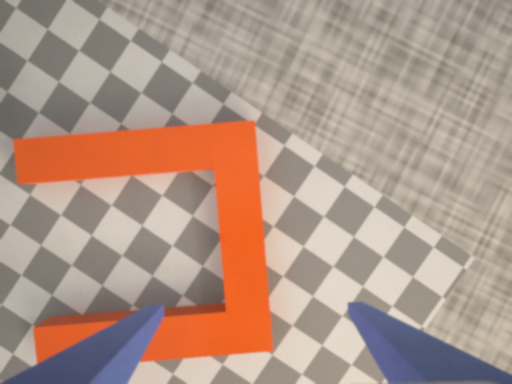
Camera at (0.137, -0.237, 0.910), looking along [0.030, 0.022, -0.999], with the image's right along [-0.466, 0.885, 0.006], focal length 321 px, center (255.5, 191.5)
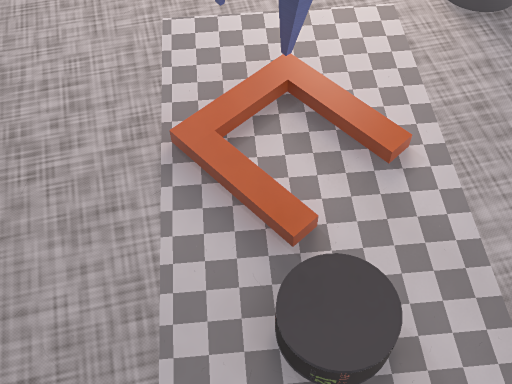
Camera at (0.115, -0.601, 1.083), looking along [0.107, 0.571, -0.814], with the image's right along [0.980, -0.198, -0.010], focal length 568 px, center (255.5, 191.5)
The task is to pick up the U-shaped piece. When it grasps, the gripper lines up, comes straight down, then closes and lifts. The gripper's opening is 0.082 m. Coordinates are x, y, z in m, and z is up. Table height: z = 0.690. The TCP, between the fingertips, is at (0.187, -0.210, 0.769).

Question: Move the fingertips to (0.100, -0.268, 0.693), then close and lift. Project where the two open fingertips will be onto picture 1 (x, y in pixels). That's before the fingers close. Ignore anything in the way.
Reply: (177, 111) and (299, 109)

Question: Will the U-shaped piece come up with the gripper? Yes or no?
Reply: No

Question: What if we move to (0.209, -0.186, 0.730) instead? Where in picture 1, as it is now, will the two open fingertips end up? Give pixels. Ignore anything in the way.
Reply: (202, 336) and (346, 333)

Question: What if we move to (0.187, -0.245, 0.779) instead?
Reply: (80, 281) and (279, 278)

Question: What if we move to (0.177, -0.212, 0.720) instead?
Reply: (191, 262) and (328, 259)

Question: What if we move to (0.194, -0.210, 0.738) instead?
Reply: (174, 298) and (324, 295)

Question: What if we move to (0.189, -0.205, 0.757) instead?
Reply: (177, 309) and (347, 306)

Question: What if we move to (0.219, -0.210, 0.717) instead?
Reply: (163, 321) and (298, 319)
